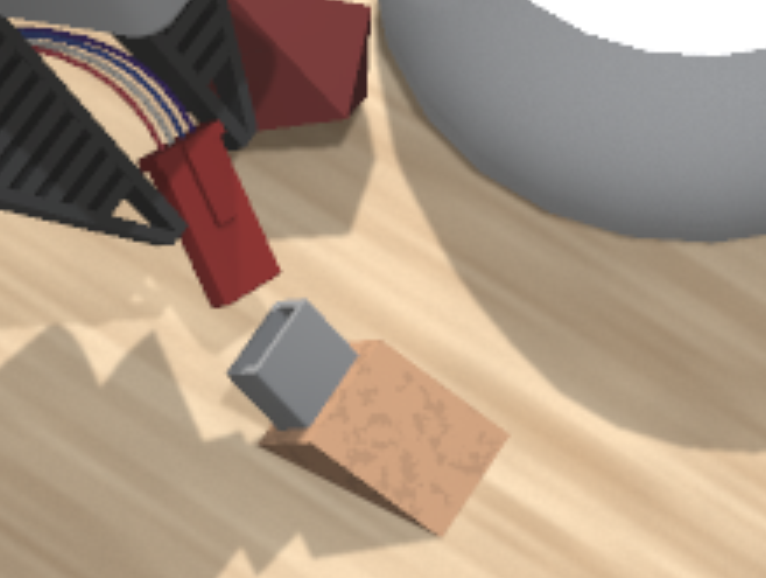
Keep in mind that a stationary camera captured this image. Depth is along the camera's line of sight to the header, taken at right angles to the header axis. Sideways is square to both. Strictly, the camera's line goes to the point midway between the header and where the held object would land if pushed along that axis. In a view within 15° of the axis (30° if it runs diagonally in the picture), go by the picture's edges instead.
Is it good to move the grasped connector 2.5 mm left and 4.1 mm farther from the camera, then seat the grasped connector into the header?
Not yet. That move goes the wrong way. Swing the grasped connector's back end 18 degrees left and 11 degrees closer to the camera, pivoting on its tip. Move the grasped connector 2.5 mm left and 4.1 mm closer to the camera. Then guide it straight in.
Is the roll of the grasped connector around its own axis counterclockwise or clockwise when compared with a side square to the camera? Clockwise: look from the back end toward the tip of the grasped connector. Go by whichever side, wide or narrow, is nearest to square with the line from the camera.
counterclockwise
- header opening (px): x=266, y=336
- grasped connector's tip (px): x=247, y=291
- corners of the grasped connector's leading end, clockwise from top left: x=210, y=309, x=266, y=274, x=283, y=272, x=227, y=307
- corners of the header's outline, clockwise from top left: x=276, y=307, x=297, y=305, x=255, y=366, x=235, y=367
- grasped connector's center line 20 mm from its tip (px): x=189, y=165
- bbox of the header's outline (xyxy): [235, 305, 297, 367]
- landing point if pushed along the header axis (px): x=270, y=316
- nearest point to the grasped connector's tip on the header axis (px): x=242, y=311
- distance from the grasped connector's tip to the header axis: 4.8 mm
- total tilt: 21 degrees
